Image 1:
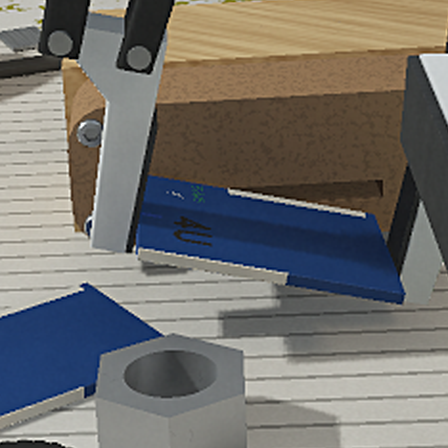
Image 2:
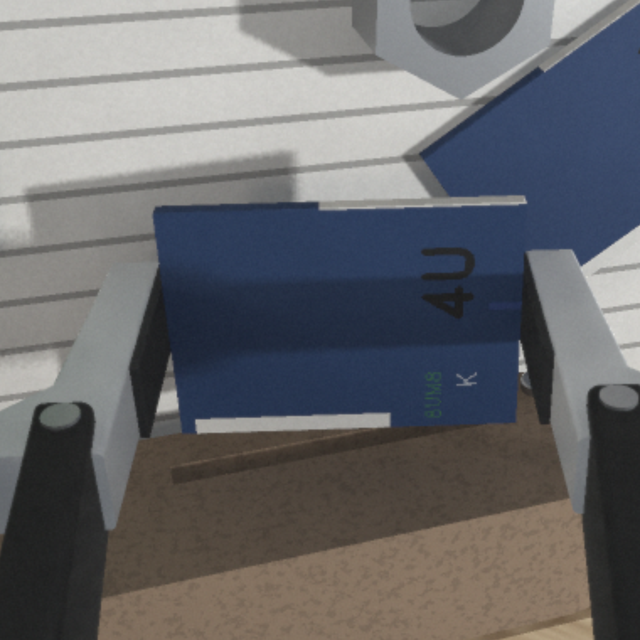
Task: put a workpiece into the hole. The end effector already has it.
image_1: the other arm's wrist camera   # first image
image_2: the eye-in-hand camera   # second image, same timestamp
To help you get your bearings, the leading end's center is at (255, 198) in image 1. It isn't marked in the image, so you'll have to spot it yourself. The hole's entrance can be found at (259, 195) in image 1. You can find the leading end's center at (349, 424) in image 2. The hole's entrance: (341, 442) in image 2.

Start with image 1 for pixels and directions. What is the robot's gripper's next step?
Turn the workpiece 14.0° anticlockwise, as seen from its back end. Move the workpiece 1 mm to the right and 1 mm further from the camera. Then push it straight in.

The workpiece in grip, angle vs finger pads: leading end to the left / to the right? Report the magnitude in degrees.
0.0°
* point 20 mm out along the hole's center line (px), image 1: (267, 233)
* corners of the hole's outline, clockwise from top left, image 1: (135, 193), (382, 179), (382, 198), (136, 212)
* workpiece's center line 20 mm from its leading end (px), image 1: (263, 236)
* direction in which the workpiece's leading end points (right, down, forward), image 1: [0.00, -0.31, 0.95]
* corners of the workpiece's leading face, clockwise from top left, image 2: (184, 424), (513, 413), (515, 423), (182, 434)
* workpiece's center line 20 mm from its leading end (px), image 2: (344, 316)
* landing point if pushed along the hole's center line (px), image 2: (350, 446)
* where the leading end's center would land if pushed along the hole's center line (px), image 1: (253, 190)
